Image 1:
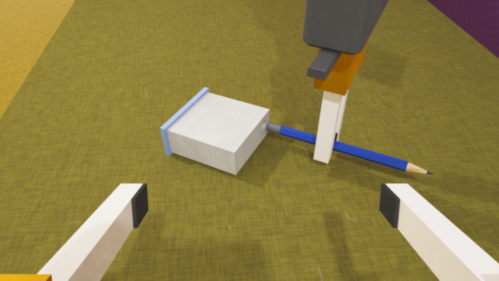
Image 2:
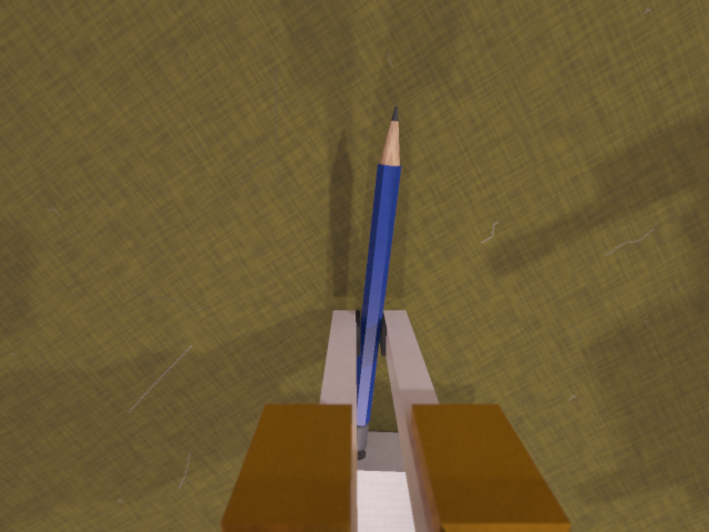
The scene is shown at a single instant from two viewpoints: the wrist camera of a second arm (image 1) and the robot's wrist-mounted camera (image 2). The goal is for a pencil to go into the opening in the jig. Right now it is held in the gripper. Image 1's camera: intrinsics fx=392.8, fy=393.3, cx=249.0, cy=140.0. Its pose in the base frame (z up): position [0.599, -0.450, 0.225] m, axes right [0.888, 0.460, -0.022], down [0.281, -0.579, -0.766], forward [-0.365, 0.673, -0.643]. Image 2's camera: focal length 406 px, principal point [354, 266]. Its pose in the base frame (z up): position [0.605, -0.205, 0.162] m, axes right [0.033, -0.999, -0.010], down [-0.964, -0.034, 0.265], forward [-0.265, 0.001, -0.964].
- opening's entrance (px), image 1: [264, 125]
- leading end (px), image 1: [268, 126]
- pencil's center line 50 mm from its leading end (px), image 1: [322, 142]
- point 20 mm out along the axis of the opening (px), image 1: [285, 131]
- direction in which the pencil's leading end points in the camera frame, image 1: [-0.86, -0.27, 0.44]
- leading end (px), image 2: [356, 445]
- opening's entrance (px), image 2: [356, 453]
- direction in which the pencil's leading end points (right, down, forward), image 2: [-0.09, 0.94, 0.32]
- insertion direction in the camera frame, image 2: [-0.03, 0.96, 0.27]
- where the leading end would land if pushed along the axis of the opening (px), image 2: [356, 453]
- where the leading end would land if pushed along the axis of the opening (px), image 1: [264, 125]
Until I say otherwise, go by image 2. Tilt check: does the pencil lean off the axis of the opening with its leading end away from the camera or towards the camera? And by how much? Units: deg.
away, 3°
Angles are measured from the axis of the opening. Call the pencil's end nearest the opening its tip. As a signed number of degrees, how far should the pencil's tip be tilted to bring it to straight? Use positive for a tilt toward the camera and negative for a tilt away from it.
+3°
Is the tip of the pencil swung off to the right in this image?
No.
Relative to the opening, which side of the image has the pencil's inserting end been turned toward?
Left
